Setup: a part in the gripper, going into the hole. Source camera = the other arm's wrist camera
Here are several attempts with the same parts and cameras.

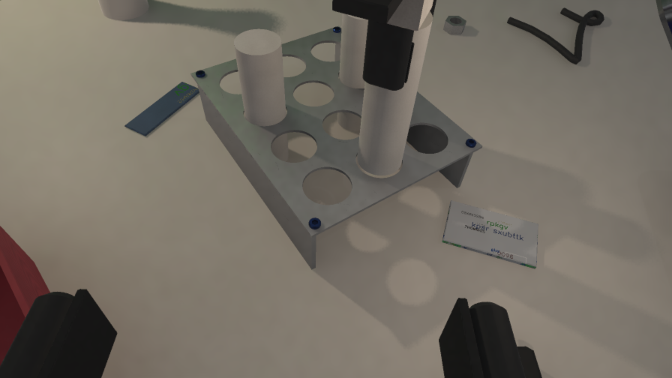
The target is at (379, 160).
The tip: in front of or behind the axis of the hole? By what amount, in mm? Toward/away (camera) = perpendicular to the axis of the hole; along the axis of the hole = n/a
0.0 mm
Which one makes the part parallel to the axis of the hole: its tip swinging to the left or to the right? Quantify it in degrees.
0 deg
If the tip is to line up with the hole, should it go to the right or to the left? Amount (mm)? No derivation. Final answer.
0.0 mm
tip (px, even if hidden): (379, 160)

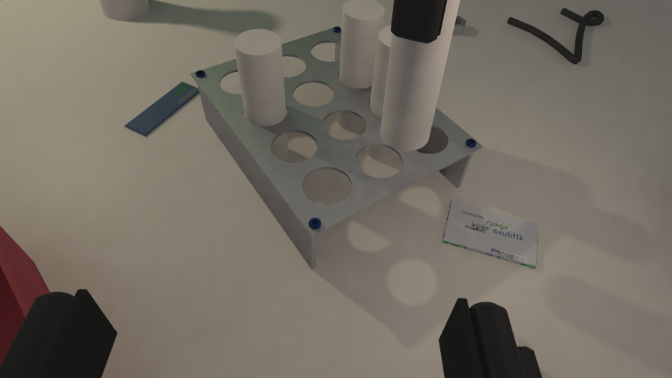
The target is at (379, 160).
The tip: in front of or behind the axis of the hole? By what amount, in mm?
in front, 2.7 mm
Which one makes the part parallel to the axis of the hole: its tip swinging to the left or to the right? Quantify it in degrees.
left, 2 deg
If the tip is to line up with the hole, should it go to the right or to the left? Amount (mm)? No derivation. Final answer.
left, 12.0 mm
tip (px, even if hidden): (404, 135)

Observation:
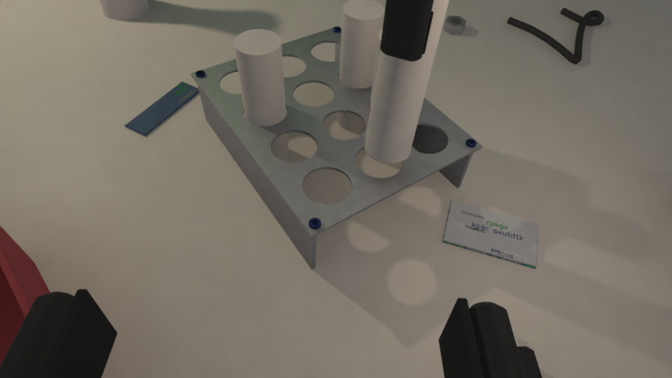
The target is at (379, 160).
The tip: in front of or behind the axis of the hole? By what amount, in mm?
in front, 0.7 mm
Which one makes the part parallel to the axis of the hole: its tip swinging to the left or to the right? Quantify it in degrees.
right, 2 deg
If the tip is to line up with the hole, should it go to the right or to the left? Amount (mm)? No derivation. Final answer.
left, 3.6 mm
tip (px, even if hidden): (386, 149)

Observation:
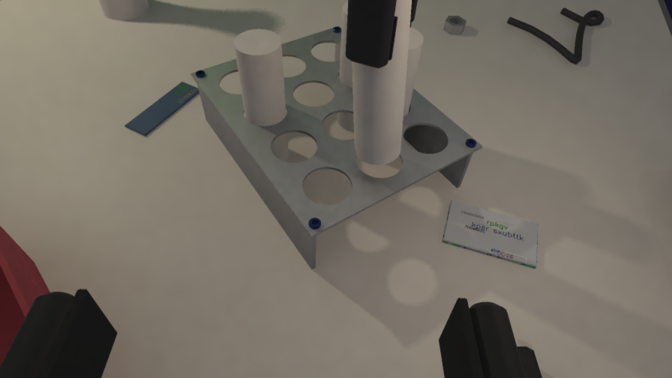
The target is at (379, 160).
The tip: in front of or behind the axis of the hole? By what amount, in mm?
in front, 2.6 mm
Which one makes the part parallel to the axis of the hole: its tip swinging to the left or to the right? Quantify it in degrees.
left, 5 deg
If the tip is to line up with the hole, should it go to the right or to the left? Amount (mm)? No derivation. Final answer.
right, 2.0 mm
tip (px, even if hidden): (377, 150)

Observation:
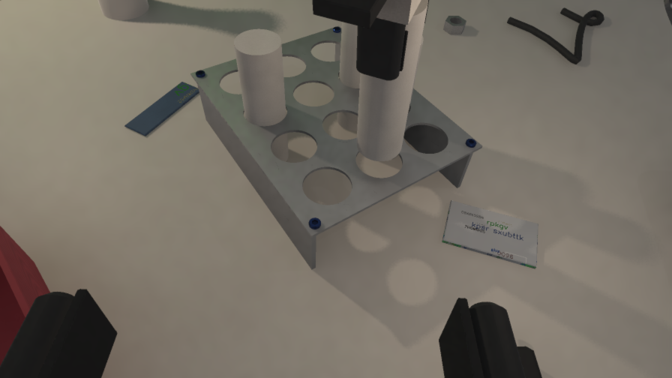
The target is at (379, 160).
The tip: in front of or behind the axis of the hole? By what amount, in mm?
behind, 3.4 mm
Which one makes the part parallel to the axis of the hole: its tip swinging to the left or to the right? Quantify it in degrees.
left, 1 deg
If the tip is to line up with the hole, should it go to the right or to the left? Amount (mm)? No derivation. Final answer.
right, 1.6 mm
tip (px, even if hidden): (379, 144)

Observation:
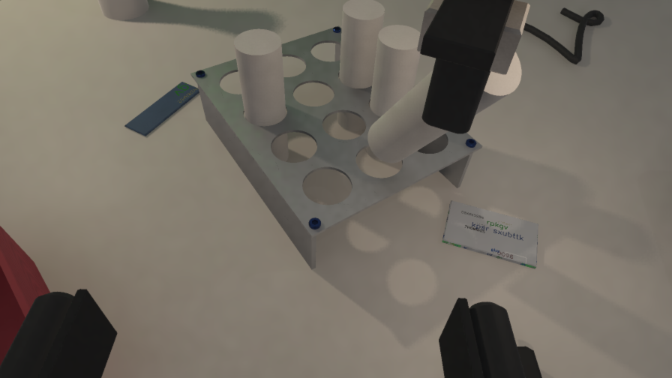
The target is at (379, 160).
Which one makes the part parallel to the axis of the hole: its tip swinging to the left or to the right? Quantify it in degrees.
right, 21 deg
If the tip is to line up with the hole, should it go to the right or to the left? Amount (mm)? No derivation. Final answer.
left, 3.7 mm
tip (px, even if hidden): (388, 141)

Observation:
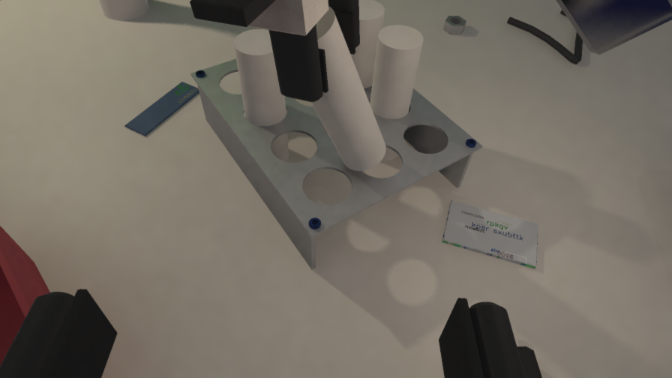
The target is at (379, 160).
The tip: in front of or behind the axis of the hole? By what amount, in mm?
in front, 2.5 mm
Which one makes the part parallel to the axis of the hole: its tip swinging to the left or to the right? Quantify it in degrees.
left, 19 deg
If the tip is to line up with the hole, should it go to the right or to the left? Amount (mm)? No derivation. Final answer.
right, 9.8 mm
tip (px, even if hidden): (364, 152)

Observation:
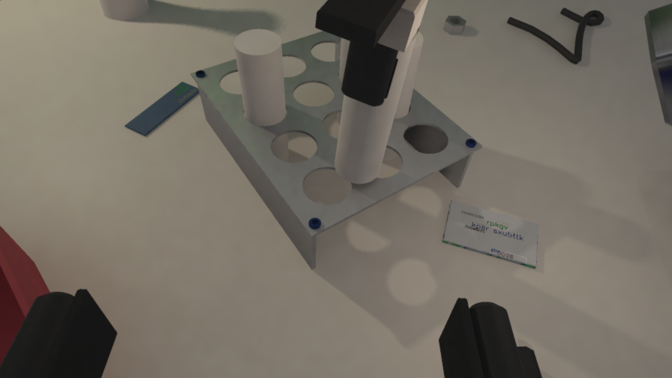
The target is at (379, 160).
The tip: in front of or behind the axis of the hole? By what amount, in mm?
in front, 10.0 mm
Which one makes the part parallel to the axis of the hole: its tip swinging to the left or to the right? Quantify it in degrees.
right, 4 deg
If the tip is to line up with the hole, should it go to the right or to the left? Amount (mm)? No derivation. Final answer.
right, 12.9 mm
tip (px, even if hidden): (357, 166)
